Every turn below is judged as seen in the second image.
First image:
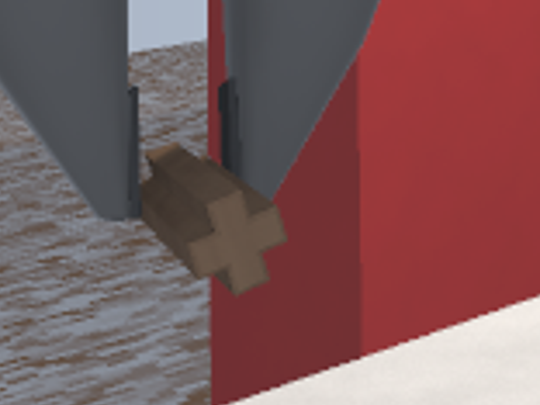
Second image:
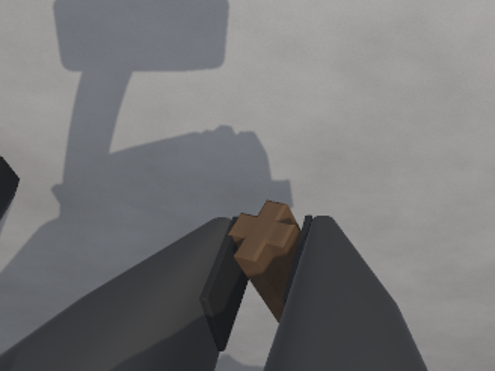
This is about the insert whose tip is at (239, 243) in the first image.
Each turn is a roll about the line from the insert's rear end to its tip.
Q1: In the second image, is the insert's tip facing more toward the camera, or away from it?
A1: Away

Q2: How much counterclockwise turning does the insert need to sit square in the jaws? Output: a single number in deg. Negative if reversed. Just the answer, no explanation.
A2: 17

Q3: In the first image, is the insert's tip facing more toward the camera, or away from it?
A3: Toward
